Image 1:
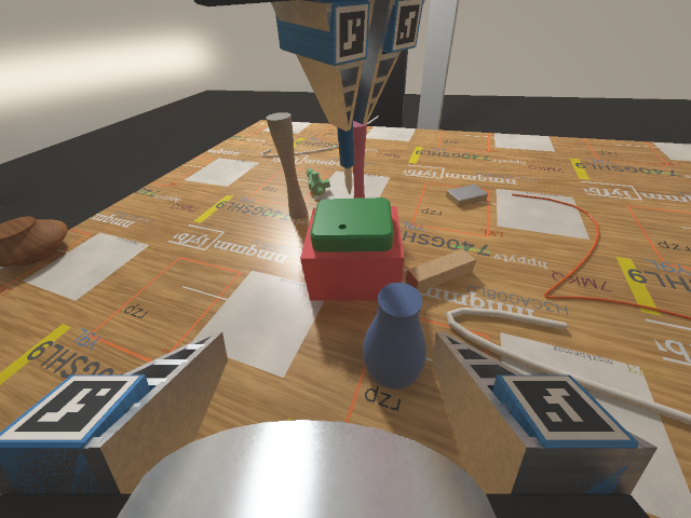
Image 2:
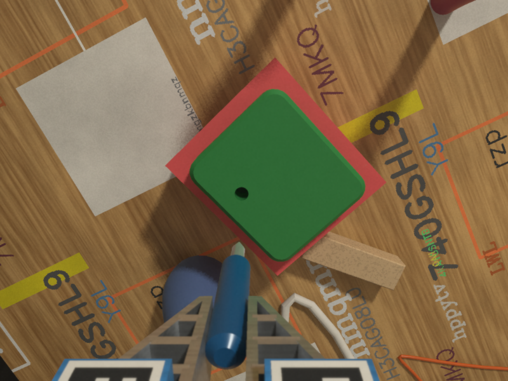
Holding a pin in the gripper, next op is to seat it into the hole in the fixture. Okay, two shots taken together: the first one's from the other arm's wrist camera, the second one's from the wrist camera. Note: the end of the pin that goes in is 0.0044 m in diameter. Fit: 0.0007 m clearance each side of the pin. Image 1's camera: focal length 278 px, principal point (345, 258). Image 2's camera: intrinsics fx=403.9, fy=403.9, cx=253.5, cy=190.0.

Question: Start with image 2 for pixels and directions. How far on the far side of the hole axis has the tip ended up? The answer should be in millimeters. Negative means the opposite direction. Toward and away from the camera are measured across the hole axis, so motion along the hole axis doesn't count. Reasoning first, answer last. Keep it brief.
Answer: Image 2: tip at (239, 242), hole at (241, 193)
Image 1: tip at (349, 194), hole at (342, 226)
Let g be the gap along the axis, d the offset away from image 2's camera, and s the offset to the right in image 2
s ≈ 1.0 mm
In image 2 it looks 17.0 mm out along the axis: 0.26 g + 0.97 d - 0.01 s = 17.0
In image 1 it looks 19.5 mm out along the axis: 0.81 g - 0.49 d + 0.33 s = 19.5
Solving: g = 29.5 mm, d = 9.6 mm
Answer: 9.6
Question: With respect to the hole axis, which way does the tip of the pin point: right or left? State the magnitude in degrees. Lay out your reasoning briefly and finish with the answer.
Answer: Tip at (239, 242)
50 mm back along its center line: (229, 325)
If it were straight, that would be at (231, 325)
The difference has a component of 2.1 px left
At about 4.4 px/mm, that's 2.1 / 4.4 = 0.5 mm
Its rear end leans asin(0.5 / 50) = 1° that way, so its tip points right
Answer: 1 deg right
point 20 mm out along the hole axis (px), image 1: (340, 202)
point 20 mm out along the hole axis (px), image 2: (239, 208)
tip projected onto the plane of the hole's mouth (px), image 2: (241, 216)
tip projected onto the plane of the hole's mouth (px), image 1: (351, 232)
